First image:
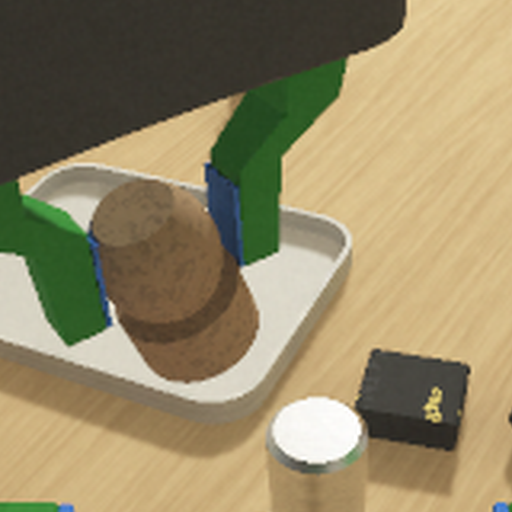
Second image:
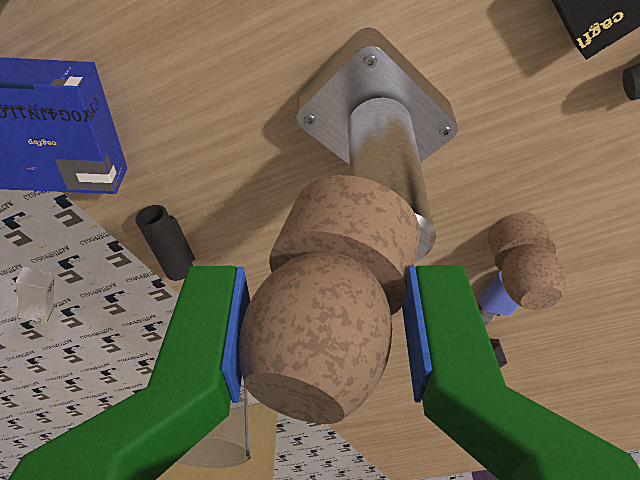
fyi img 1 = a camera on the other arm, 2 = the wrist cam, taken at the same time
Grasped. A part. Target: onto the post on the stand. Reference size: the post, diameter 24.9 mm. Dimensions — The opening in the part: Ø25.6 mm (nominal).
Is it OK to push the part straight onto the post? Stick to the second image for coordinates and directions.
Not yet. Tilt the part's rear end 17° right, pivoting on its leading end. Move the part 9.7 mm right and 29.9 mm away from the camera. Then guide it straight on.
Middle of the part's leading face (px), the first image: (199, 330)
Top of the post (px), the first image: (316, 429)
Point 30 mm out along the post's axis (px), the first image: (314, 337)
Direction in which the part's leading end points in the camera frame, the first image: [0.26, 0.47, 0.84]
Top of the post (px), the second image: (395, 245)
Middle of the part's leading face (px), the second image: (355, 224)
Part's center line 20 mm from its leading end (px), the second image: (331, 292)
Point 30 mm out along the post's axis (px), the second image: (406, 331)
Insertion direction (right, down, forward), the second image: [0.00, -0.74, 0.68]
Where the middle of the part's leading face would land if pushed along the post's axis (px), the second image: (352, 172)
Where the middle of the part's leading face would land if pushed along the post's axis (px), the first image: (206, 386)
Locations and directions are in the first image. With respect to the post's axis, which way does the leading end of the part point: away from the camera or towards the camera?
Away
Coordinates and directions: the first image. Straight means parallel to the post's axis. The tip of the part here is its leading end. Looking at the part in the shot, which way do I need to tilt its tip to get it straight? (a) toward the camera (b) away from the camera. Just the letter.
a
